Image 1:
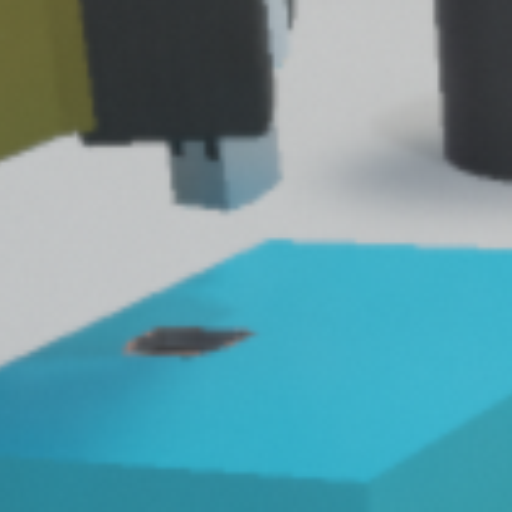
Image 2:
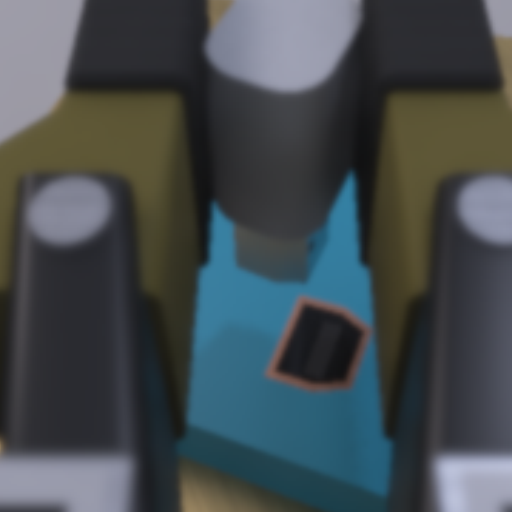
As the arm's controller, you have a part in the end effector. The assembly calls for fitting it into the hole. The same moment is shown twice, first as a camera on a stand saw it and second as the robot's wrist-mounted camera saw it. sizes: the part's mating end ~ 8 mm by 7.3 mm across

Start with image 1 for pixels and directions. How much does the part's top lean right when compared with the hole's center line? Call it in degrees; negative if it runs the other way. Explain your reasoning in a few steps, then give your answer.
Lower end at (222, 193)
10 mm back along its center line: (210, 87)
If it were straight, that would be at (212, 80)
The difference has a component of 2.7 px left
At about 11.56 px/mm, that's 2.7 / 11.56 = 0.2 mm
Its top leans asin(0.2 / 10) = 1° that way, so its lower end points right
Final answer: -1
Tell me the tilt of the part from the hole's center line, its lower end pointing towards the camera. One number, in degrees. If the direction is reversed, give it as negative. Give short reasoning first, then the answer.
If it were straight, the part would be seen about 78° from end-on
It's seen about 67° from end-on
Its top leans 78 - 67 = 11° towards the camera, so its lower end points away from the camera
Final answer: -11
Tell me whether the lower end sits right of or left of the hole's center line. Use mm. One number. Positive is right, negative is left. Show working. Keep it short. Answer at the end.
Lower end at (222, 193), hole at (183, 342)
Gap along the axis ≈ 12.8 mm
Pushed straight in, it lands at (234, 335)
Its miss has a component of 51.8 px right
Scale that way ≈ 11.35 px/mm
Offset = 51.8 / 11.35 = 4.6 mm
Final answer: 4.6
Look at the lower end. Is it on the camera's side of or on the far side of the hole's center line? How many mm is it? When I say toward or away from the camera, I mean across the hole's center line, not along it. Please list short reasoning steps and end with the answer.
Image 1: lower end at (222, 193), hole at (183, 342)
Image 2: lower end at (284, 250), hole at (321, 346)
Let g be the gap along the axis, d the offset away from image 1's camera, and s the offset to the right in image 1
s ≈ 4.6 mm
In image 1 it looks 12.6 mm out along the axis: 0.97 g + 0.24 d = 12.6
In image 2 it looks -0.3 mm across the axis (right is positive): -0.99 d + 0.15 s = -0.3
Solving: g = 12.7 mm, d = 1.0 mm
Final answer: far side, 1.0 mm
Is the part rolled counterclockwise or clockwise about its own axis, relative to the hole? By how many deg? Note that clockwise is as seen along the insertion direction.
clockwise, 2 degrees
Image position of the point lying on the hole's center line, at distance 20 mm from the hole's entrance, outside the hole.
(163, 118)
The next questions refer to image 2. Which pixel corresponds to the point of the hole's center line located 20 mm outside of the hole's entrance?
(286, 247)
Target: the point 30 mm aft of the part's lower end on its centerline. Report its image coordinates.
(285, 41)
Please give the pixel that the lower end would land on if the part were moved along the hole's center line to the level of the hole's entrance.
(306, 311)
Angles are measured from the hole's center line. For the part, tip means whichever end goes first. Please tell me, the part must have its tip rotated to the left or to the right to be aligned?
To the right.
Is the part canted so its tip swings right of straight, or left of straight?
Left
